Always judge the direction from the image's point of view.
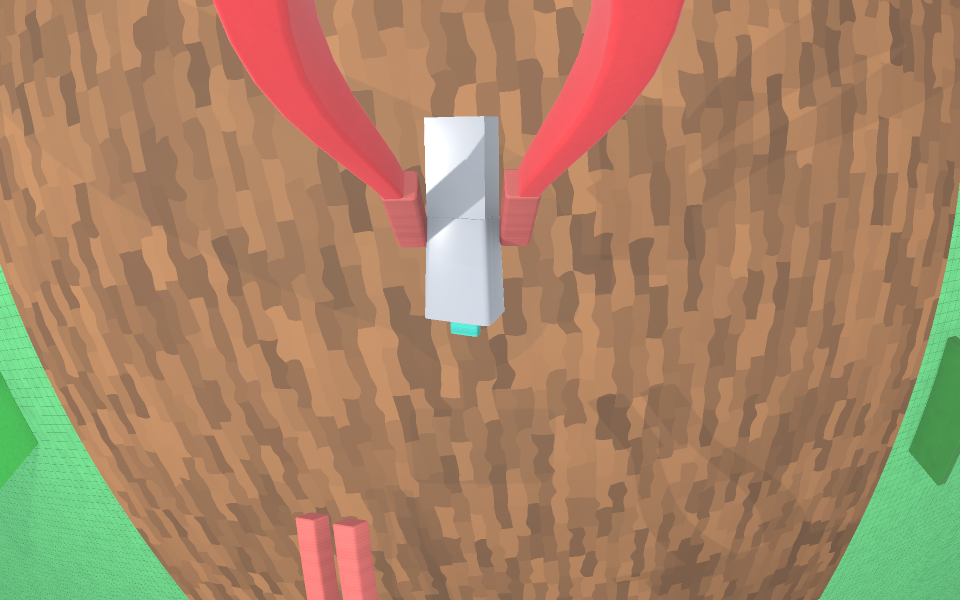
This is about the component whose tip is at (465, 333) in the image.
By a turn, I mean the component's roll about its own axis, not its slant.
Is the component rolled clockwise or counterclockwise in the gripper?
clockwise

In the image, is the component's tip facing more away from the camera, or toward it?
away

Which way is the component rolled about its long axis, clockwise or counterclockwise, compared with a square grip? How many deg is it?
21° clockwise
